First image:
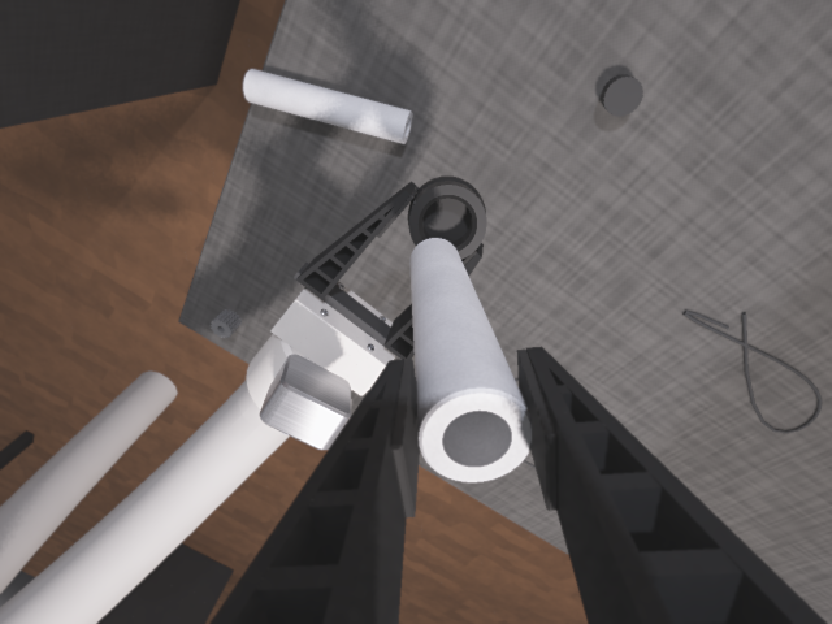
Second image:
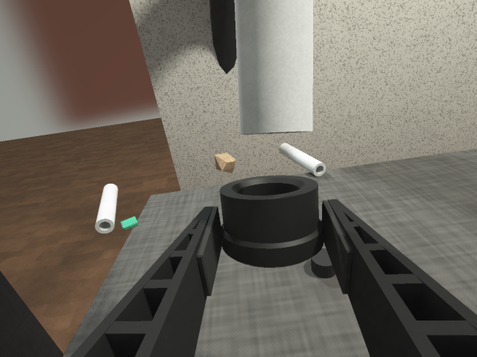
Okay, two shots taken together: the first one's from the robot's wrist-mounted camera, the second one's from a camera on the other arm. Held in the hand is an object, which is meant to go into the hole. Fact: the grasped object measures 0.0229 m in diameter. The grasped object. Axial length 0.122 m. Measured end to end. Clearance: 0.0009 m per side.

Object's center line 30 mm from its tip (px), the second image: (273, 32)
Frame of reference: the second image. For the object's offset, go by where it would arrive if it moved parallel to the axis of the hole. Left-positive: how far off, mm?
-4.0 mm
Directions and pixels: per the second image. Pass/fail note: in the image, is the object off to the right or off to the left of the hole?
Off to the right
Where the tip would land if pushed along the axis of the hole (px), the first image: (434, 250)
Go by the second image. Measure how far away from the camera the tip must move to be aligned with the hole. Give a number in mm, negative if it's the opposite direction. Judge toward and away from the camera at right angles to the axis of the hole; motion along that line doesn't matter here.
+13.7
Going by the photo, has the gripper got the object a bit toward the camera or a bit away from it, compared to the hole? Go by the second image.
A bit toward the camera, 13.7 mm.
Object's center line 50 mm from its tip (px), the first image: (444, 303)
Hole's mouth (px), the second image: (267, 185)
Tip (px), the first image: (434, 262)
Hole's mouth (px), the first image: (447, 224)
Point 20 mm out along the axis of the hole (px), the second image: (263, 133)
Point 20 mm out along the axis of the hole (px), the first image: (448, 234)
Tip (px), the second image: (275, 133)
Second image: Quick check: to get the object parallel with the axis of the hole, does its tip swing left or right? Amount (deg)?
Right, 2 deg
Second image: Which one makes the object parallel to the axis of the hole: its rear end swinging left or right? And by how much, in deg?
Left, 2 deg
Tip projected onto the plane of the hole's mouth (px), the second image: (279, 194)
